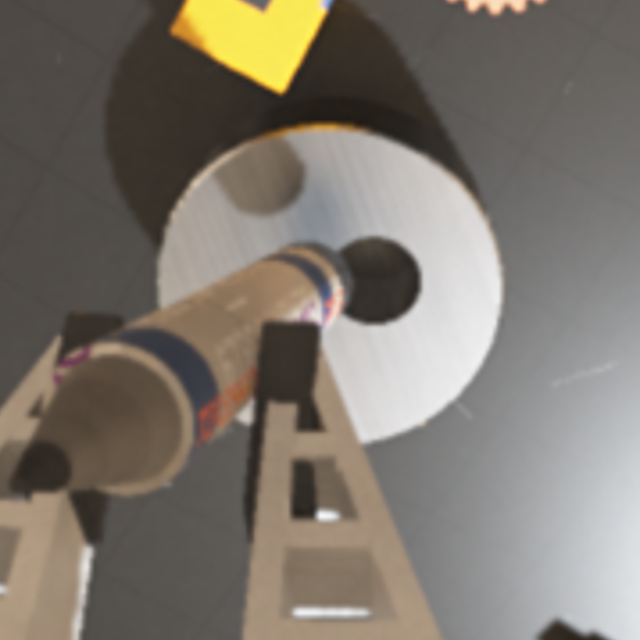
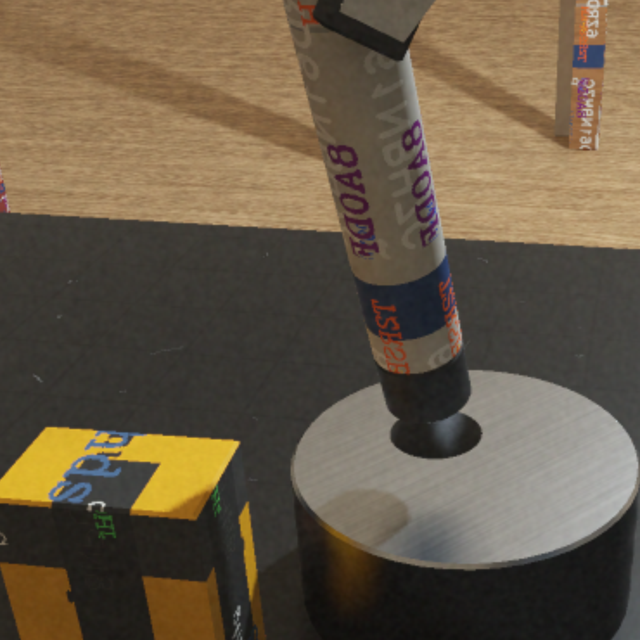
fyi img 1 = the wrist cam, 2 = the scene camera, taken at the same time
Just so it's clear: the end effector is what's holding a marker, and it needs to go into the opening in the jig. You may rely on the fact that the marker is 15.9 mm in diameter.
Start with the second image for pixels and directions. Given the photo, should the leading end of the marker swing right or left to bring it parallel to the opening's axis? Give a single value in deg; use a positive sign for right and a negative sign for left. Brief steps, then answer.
Leading end at x=429, y=398
50 mm back along its center line: x=375, y=155
If it were straight, that would be at x=423, y=129
The difference has a component of 46.9 px left
At about 6.38 px/mm, that's 46.9 / 6.38 = 7.4 mm
Its tail end leans asin(7.4 / 50) = 9° that way, so its leading end points right
=> -9
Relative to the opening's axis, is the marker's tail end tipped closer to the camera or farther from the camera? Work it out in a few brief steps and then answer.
If it were straight, the marker would be seen about 59° from end-on
It's seen about 50° from end-on
Its tail end leans 59 - 50 = 9° closer to the camera, so its leading end points farther from the camera
=> closer
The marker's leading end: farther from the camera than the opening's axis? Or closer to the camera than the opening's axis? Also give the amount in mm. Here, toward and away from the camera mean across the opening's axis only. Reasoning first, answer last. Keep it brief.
The second image: leading end at x=429, y=398, opening at x=435, y=433
The first image: leading end at x=308, y=283, opening at x=374, y=281
Let g be the gap along the axis, d the offset away from the second image's camera, and s the offset to the right in the second image
s ≈ -1.1 mm
In the second image it looks 6.4 mm out along the axis: 0.84 g + 0.54 d = 6.4
In the first image it looks -11.7 mm across the axis (right is positive): 0.96 d - 0.28 s = -11.7
Solving: g = 15.7 mm, d = -12.5 mm
=> closer, 12.5 mm
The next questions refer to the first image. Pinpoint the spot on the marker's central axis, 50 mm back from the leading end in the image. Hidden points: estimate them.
x=242, y=331
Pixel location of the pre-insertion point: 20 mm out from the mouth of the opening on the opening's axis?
x=372, y=318
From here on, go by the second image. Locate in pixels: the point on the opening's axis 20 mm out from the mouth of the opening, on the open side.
x=434, y=345
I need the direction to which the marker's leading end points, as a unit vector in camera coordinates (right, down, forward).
[0.17, 0.75, 0.63]
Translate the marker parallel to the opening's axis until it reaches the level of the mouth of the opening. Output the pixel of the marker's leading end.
x=430, y=468
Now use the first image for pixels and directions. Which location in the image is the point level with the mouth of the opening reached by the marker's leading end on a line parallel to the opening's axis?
x=314, y=256
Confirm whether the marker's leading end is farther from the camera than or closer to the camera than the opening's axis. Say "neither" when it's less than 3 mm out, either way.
closer
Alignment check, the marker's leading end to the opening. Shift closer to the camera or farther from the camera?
farther
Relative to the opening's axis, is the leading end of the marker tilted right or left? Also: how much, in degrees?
right, 8 degrees
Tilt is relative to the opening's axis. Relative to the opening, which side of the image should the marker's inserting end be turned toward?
Left
